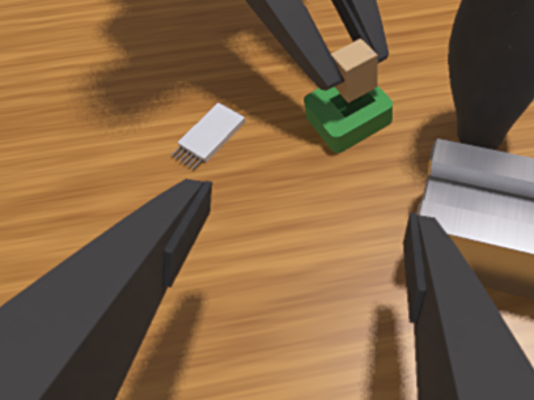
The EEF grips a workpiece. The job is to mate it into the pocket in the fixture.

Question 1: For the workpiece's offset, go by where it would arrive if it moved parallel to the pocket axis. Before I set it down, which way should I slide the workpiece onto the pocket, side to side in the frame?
Left

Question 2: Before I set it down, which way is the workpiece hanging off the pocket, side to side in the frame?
Right

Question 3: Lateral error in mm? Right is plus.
1.5 mm
